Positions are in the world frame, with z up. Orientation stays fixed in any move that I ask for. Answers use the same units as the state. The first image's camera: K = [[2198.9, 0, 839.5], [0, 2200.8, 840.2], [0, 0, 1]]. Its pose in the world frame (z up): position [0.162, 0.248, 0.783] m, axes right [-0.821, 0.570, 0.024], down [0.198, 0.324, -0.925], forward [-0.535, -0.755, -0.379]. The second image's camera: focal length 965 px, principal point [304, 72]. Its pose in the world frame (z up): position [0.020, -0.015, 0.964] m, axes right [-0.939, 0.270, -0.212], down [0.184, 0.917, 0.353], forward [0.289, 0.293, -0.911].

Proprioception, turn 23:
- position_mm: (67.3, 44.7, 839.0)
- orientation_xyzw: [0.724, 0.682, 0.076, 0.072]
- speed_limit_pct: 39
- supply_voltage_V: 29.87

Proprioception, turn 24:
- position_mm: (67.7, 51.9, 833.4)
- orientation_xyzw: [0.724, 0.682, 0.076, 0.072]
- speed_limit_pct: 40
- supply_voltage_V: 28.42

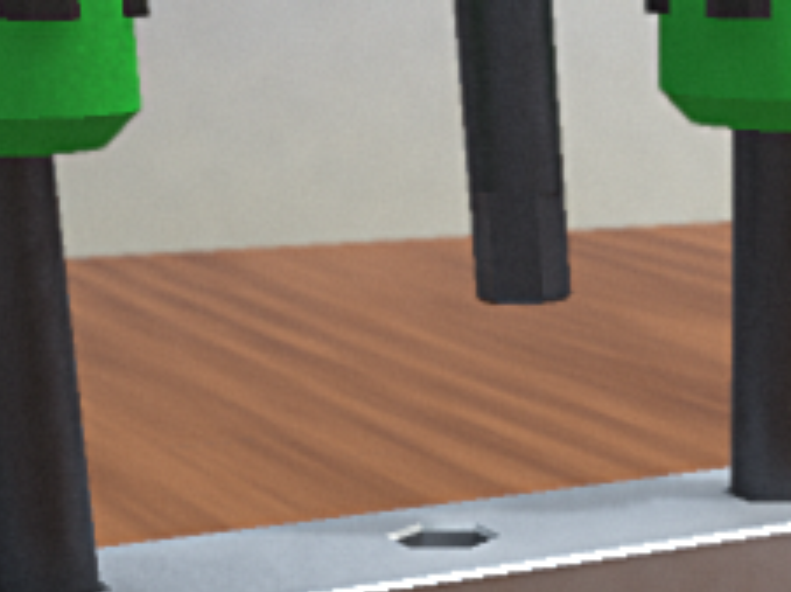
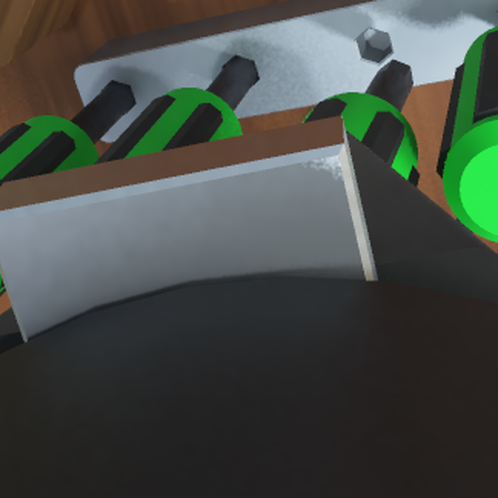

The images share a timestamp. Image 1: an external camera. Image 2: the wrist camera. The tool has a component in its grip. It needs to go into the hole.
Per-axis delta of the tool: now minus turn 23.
(0.4, 7.2, -5.6)

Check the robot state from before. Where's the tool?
(67.7, 51.9, 833.4)
